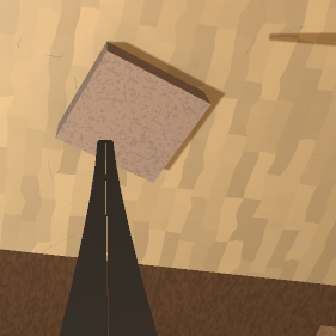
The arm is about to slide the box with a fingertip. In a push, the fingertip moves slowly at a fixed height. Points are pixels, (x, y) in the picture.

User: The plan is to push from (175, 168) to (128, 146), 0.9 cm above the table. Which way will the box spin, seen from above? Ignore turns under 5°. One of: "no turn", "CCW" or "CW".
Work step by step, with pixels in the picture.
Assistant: In the picture, it goes mostly left.
The center of mass is at (130, 114).
The push's line passes below the center of mass.
Pushing left, below the center of mass, turns it clockwise.
Answer: CW
